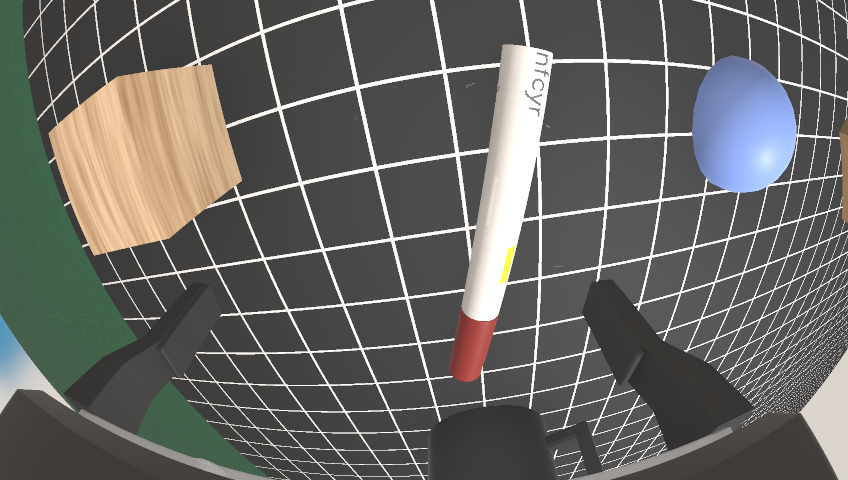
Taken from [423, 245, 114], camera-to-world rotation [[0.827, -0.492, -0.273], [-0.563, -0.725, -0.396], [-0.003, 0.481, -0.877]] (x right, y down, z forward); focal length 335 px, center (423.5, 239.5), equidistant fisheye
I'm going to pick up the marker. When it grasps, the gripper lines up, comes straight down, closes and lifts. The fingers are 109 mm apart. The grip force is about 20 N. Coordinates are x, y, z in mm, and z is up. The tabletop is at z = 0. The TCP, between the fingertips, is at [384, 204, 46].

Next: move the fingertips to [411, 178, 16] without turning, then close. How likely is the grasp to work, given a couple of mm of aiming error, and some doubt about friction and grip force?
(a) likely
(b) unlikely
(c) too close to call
b
